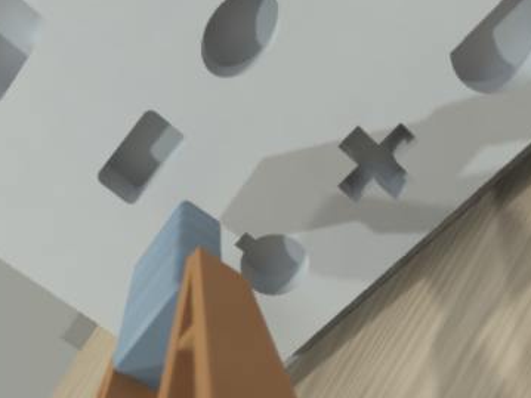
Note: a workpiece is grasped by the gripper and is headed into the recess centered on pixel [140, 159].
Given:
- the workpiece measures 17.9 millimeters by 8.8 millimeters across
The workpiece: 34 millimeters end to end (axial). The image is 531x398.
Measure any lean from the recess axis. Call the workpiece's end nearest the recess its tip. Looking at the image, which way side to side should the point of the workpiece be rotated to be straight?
Right
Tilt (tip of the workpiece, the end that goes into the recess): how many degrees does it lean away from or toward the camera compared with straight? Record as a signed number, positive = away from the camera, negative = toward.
3°
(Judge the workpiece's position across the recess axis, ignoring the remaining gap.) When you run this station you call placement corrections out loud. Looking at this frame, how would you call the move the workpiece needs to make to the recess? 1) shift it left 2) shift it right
1
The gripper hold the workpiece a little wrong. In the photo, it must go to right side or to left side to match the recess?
Left side
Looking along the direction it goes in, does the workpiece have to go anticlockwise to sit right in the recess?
No
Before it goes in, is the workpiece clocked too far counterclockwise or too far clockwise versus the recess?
counterclockwise
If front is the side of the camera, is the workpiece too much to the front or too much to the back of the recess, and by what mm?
Too much to the back, 9 mm.
